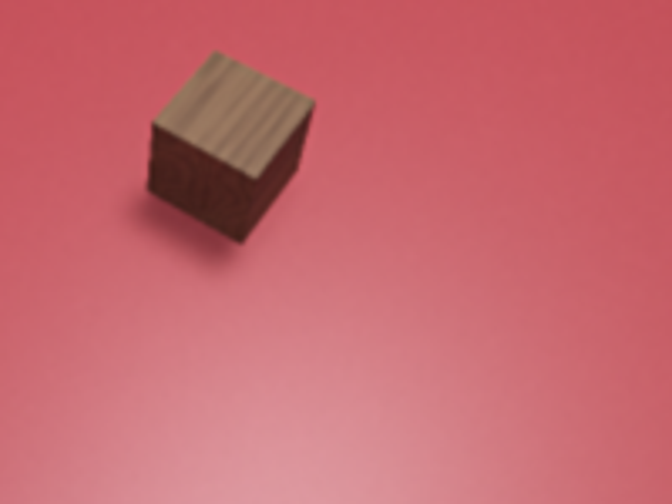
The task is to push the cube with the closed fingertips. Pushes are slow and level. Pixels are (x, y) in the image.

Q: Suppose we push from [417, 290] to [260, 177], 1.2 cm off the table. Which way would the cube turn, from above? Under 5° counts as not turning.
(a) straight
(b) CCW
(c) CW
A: a
